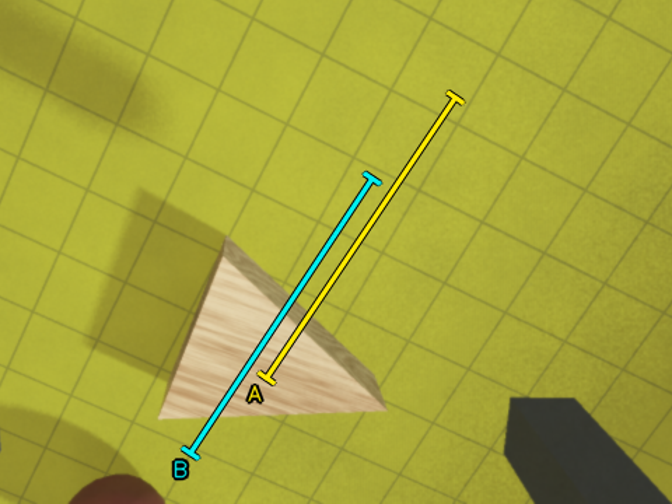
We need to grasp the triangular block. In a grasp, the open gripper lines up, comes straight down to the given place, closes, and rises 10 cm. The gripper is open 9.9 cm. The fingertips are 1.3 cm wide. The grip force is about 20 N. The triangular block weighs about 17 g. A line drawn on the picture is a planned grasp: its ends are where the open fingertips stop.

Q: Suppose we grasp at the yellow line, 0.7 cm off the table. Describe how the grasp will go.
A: A finger hits the triangular block on the way in.
